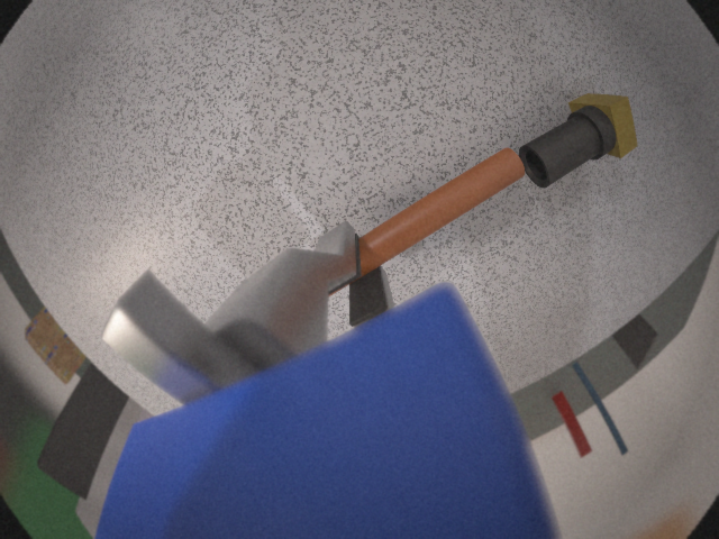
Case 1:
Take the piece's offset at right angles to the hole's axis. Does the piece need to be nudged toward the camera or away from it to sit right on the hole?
Away from it

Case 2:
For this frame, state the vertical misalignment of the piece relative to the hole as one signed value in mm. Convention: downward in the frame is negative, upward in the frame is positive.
+5.4 mm

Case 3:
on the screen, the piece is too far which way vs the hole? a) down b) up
b
